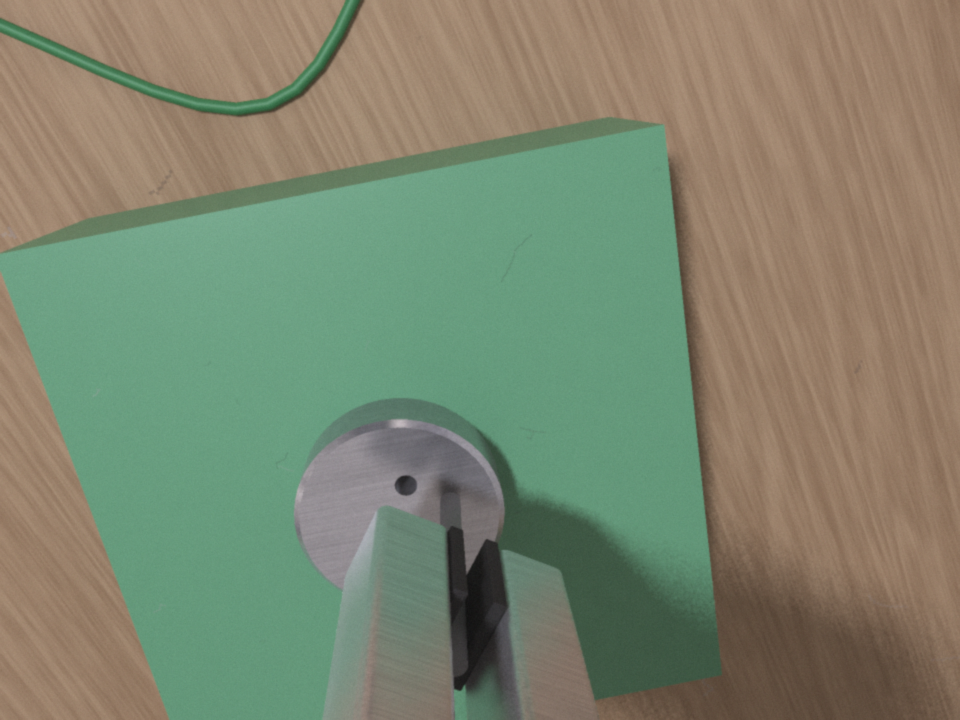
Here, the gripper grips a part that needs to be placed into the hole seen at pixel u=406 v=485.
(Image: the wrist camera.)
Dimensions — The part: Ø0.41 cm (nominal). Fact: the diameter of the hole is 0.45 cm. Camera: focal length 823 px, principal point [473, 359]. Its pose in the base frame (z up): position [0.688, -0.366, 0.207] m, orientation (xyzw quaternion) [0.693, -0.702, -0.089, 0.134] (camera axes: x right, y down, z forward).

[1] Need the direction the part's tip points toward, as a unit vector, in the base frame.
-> [0.05, -0.03, -1.00]
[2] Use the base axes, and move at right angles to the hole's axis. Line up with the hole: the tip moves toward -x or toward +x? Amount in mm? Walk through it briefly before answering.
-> Move to the right ≈ -8.7 mm, along [0.01, -1.00, 0.00]
Move further from the camera ≈ -3.7 mm, along [-1.00, -0.01, 0.00]
x: -8.7 × 0.01 + -3.7 × -1.0 = 3.6 mm
Final answer: 3.6 mm +x
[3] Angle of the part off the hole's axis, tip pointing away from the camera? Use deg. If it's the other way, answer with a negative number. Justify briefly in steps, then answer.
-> Tip at [450, 501]
30 mm back along its center line: [452, 596]
If it were straight, that would be at [457, 587]
The difference has a component of 8.4 px further from the camera
At about 5.23 px/mm, that's 8.4 / 5.23 = 1.6 mm
Its rear end leans asin(1.6 / 30) = 3° that way, so its tip points nearer to the camera
Final answer: -3
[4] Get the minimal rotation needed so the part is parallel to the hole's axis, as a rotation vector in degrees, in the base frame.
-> [2, 3, 0]
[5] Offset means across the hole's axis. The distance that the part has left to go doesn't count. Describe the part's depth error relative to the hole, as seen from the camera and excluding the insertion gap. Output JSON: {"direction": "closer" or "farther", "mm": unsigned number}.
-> {"direction": "farther", "mm": 3.7}
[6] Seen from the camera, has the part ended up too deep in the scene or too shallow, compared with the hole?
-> Too deep
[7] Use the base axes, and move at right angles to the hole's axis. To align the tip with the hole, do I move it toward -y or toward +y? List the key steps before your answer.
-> Move to the right ≈ -8.7 mm, along [0.01, -1.00, 0.00]
Move further from the camera ≈ -3.7 mm, along [-1.00, -0.01, 0.00]
y: -8.7 × -1.0 + -3.7 × -0.01 = 8.7 mm
Final answer: +y
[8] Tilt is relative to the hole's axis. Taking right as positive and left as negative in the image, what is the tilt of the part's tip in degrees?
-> 2°
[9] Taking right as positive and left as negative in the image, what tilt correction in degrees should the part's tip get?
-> -2°
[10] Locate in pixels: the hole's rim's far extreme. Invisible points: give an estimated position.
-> [406, 495]
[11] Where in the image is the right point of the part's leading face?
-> [460, 500]
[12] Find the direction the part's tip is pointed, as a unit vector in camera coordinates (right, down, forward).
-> [-0.04, -0.36, 0.93]
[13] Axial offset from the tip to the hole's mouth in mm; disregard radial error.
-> 0.3 mm
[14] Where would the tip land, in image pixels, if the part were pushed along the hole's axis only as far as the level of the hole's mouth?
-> [450, 500]
